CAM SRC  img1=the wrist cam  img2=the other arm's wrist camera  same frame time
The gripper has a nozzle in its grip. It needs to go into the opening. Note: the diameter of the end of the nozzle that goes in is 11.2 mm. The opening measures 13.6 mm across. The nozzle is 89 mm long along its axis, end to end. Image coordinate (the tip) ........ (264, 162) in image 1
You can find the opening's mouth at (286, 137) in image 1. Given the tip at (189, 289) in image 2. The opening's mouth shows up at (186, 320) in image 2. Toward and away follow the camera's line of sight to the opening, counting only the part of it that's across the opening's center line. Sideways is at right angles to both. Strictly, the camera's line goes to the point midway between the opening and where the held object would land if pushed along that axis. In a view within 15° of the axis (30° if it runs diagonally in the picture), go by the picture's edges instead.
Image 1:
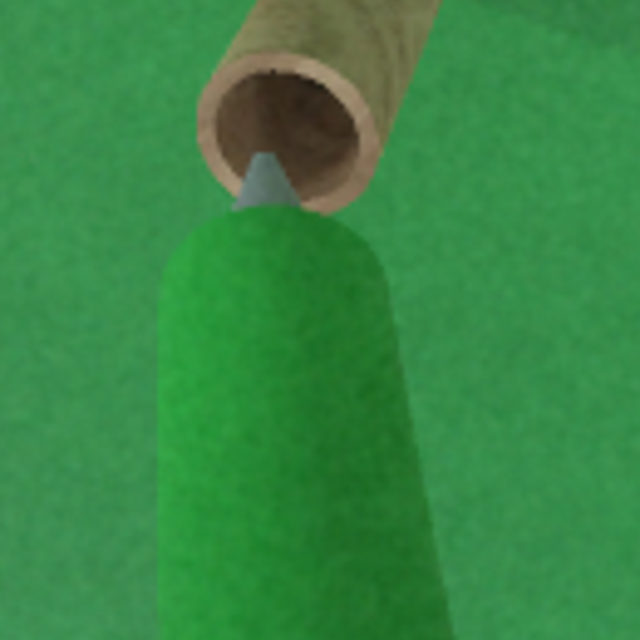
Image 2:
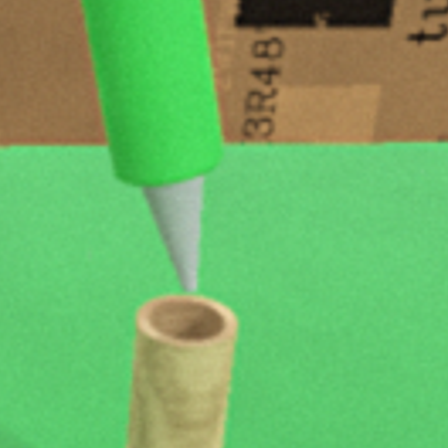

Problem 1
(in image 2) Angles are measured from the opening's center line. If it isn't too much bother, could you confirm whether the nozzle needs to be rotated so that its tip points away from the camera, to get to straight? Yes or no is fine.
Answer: Yes

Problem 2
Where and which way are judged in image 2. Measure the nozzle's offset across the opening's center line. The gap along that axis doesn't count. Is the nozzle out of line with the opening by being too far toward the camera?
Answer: Yes

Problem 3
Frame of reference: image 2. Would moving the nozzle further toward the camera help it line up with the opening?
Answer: No

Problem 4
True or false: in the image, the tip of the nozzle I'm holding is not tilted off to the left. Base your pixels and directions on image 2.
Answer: True

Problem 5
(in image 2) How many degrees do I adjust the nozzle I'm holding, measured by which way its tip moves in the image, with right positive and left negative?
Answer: -14.3°

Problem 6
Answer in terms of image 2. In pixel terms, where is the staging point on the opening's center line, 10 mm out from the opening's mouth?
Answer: (192, 268)

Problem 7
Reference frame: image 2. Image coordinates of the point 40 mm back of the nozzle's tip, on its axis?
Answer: (150, 54)

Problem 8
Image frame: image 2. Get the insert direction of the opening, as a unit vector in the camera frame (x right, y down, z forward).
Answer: [-0.04, 0.82, 0.57]

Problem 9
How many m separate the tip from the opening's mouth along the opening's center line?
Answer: 0.0065 m

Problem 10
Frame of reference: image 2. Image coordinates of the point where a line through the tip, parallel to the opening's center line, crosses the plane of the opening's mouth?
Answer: (186, 323)

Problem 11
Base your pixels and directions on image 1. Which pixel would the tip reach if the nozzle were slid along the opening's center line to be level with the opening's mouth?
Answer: (282, 127)
